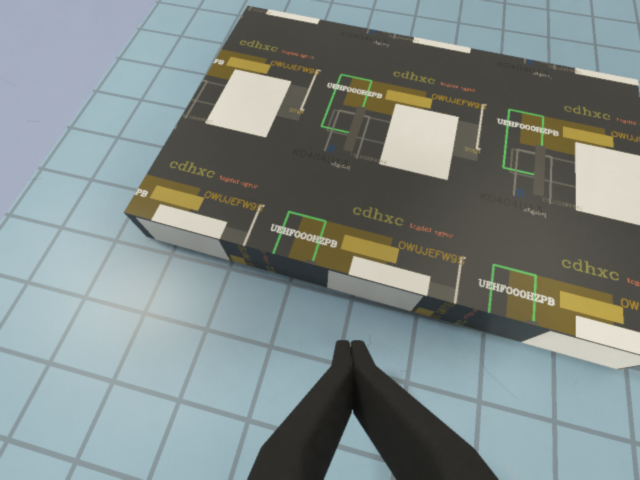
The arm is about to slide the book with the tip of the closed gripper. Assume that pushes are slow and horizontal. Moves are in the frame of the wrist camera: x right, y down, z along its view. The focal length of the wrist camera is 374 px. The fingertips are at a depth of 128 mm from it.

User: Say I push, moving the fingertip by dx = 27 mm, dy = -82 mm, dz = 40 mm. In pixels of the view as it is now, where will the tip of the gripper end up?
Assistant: (401, 151)

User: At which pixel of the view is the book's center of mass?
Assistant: (400, 155)

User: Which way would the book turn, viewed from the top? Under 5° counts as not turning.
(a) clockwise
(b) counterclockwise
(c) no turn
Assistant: c

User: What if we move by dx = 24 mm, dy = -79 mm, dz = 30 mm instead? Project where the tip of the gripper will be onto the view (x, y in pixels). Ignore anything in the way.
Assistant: (401, 155)

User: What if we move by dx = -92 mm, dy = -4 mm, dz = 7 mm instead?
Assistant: (95, 345)

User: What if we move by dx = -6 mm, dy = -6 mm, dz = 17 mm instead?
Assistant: (330, 334)

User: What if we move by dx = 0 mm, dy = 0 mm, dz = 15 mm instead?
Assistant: (346, 351)
